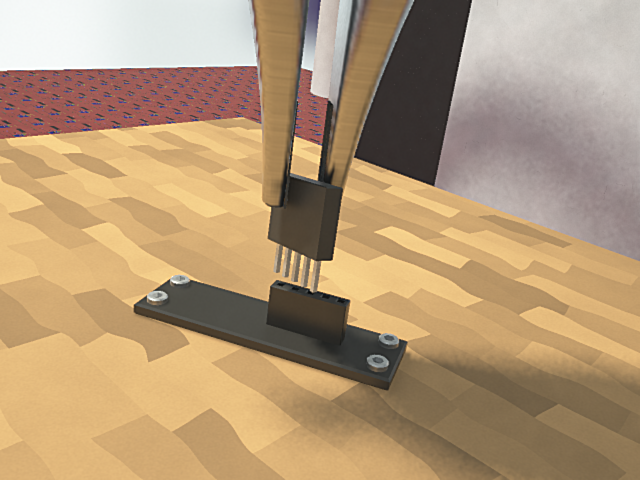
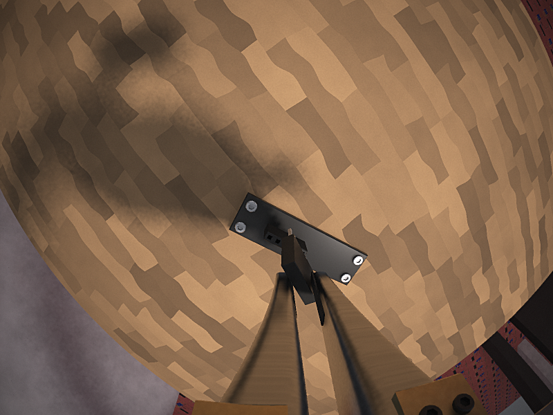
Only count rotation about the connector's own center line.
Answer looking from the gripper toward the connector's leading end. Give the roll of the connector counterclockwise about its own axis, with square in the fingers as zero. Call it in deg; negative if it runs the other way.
26.2
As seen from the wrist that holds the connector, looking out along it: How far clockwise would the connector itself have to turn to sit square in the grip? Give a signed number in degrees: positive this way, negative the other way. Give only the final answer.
26.2
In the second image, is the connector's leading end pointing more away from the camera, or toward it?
Away
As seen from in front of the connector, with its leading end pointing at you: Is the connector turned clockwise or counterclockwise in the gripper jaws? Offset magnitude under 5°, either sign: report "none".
Clockwise
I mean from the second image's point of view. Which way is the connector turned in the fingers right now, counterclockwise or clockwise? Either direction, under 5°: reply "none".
Counterclockwise
